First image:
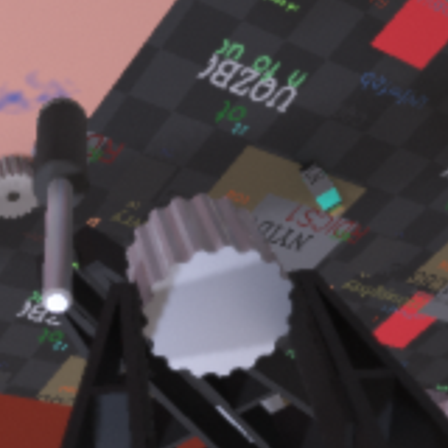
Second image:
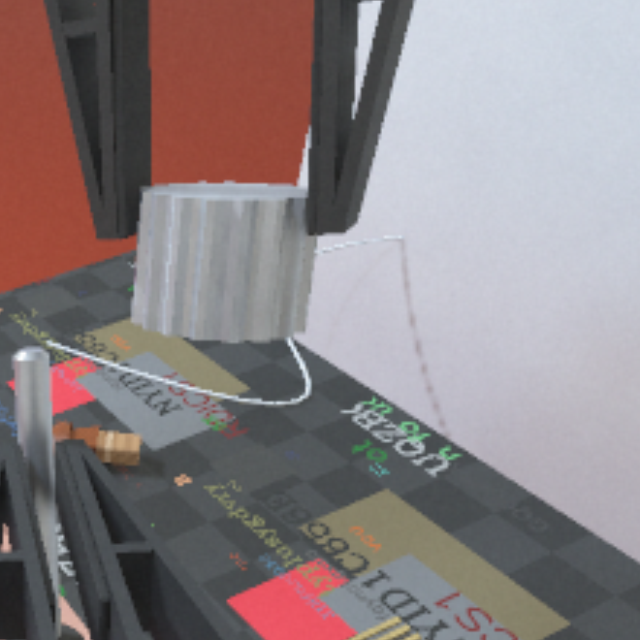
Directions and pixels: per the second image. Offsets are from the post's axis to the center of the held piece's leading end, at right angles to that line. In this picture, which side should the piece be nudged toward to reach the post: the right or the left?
It should be nudged toward the left.

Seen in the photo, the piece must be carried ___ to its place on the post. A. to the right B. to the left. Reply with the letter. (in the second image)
B

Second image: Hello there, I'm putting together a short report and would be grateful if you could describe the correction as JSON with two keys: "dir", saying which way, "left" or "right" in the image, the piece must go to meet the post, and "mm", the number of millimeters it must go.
{"dir": "left", "mm": 26.3}

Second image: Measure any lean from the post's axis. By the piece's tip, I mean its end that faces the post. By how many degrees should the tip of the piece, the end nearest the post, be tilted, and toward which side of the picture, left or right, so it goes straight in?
4.8° to the right

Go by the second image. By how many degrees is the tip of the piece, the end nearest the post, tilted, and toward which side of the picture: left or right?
4.8° to the left

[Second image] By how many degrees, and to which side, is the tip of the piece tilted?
4.8° to the left
